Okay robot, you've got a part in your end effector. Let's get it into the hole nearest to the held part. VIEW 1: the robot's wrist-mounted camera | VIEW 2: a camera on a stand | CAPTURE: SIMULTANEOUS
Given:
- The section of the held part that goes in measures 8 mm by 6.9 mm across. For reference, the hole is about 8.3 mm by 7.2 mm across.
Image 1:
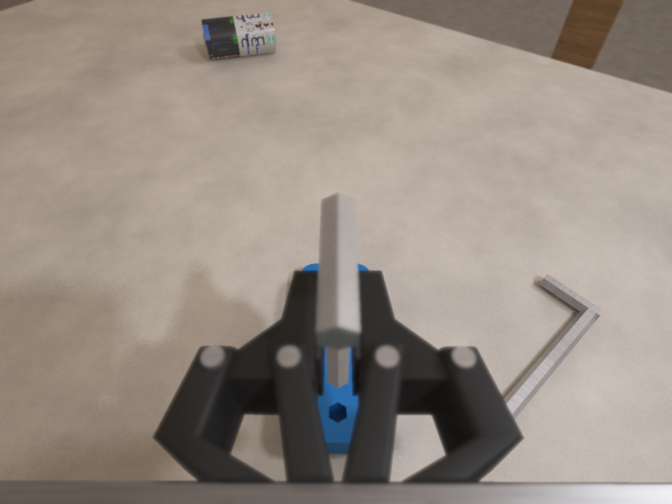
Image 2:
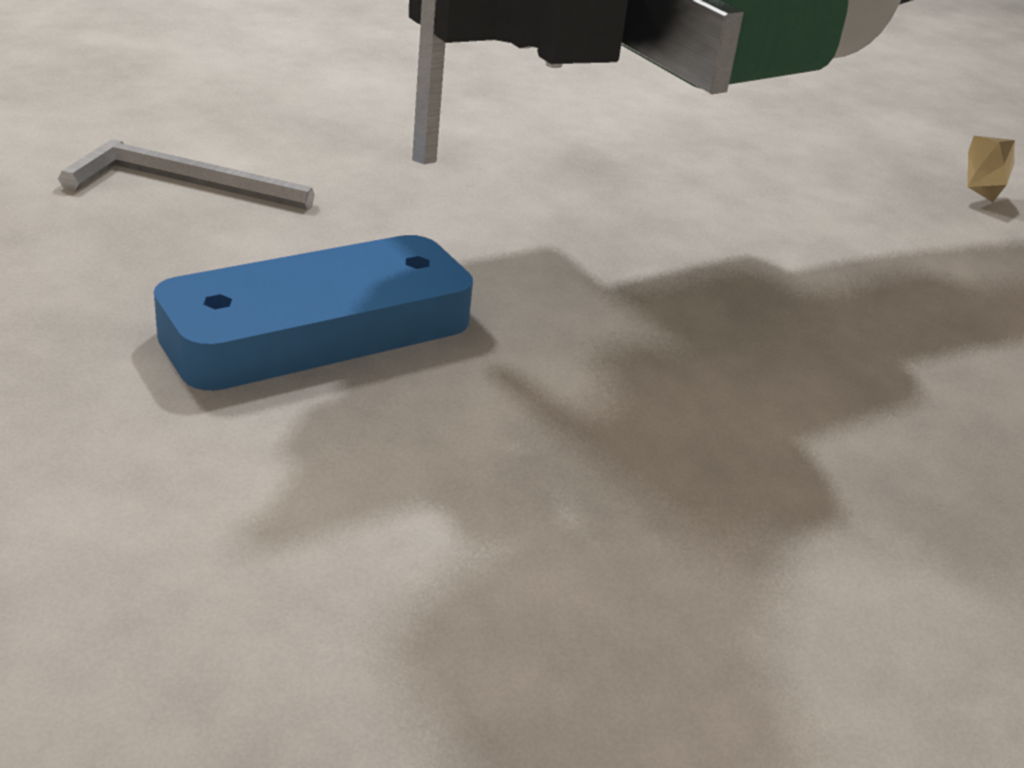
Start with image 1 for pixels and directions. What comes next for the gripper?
It's lined up and straight, so push it straight in.
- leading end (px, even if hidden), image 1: (337, 377)
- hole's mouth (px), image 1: (337, 412)
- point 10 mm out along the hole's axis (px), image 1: (337, 403)
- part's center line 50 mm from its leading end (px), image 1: (338, 293)
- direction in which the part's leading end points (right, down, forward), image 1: [0.00, 0.64, 0.76]
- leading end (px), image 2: (424, 159)
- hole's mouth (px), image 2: (417, 262)
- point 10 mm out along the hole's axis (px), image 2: (419, 232)
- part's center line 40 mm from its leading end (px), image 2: (434, 17)
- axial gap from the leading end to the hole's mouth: 33.0 mm
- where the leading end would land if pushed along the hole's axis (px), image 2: (417, 262)
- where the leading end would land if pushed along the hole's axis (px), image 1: (337, 412)
